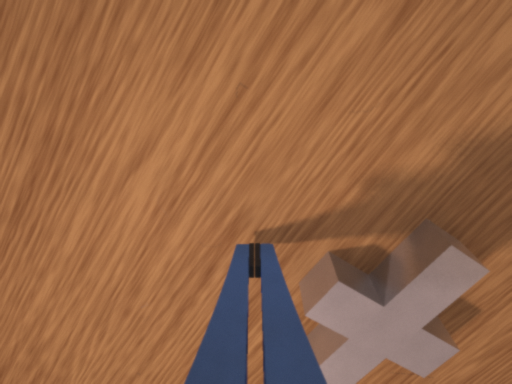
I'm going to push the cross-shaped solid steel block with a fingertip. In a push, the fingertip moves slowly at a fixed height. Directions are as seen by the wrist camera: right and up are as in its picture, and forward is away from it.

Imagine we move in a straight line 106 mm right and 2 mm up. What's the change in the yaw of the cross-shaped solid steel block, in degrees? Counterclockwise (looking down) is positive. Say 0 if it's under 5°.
-24

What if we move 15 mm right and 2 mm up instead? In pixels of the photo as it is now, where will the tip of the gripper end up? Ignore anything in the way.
[290, 243]
